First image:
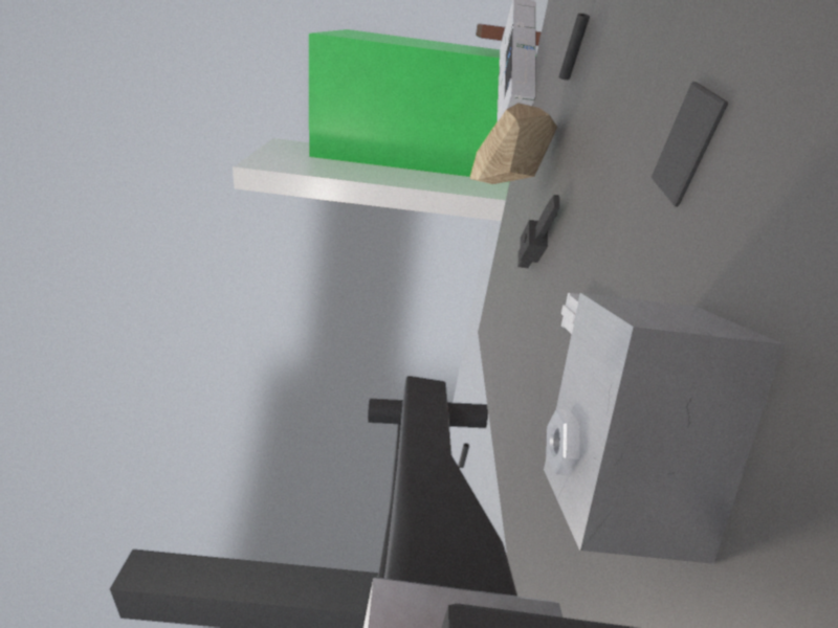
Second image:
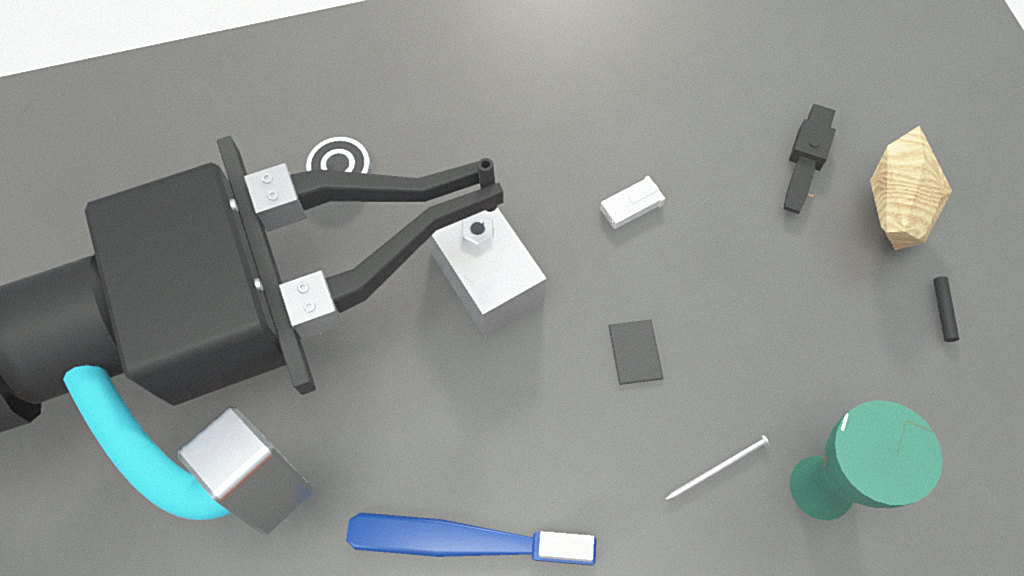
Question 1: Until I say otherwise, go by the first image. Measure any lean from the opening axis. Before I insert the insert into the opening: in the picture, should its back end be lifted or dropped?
Lifted
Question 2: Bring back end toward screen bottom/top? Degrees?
Toward screen top, 3°
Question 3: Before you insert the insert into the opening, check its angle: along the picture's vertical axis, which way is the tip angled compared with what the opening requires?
Up
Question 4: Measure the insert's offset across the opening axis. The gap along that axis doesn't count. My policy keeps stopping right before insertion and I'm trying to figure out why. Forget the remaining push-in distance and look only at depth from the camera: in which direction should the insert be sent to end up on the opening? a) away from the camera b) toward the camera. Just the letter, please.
b
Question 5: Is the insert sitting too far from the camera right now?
Yes
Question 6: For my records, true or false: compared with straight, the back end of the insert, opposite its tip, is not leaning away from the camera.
False
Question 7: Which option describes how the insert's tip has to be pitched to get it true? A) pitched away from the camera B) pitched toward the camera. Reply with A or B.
A
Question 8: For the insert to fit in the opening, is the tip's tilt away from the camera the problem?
No
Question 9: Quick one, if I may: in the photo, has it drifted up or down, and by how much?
Up, 4.2 mm
